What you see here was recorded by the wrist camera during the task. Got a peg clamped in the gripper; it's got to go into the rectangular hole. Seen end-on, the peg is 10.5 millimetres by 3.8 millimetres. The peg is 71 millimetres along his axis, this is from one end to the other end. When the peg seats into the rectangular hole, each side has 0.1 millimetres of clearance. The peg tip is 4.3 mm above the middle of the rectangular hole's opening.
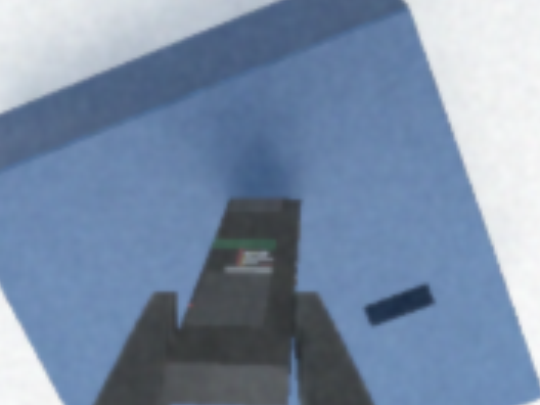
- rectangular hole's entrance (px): (399, 305)
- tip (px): (265, 210)
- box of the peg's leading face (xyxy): [229, 197, 301, 224]
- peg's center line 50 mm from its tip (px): (243, 311)
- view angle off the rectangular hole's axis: 28.3 degrees
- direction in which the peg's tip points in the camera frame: [0.07, -0.20, 0.98]
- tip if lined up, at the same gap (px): (403, 318)
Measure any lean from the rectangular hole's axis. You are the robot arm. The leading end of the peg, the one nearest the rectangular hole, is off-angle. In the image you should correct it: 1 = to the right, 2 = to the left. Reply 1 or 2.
2
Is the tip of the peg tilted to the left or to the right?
The tip is tilted to the right.
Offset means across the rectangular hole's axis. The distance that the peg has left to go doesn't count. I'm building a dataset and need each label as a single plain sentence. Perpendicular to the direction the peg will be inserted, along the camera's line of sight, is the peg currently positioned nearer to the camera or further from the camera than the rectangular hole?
It is positioned nearer to the camera.
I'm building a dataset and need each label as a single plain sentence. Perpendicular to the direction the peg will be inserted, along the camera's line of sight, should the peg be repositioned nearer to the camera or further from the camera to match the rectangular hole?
It should be repositioned further from the camera.
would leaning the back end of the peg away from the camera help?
yes
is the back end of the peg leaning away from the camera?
no
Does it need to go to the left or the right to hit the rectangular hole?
right
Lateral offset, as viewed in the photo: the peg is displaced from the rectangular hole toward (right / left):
Left
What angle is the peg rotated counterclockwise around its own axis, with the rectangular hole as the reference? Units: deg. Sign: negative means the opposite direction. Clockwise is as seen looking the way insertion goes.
-22.1
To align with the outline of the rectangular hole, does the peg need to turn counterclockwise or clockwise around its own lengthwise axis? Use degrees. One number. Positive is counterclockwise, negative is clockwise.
22.1
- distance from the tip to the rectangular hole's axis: 28 mm
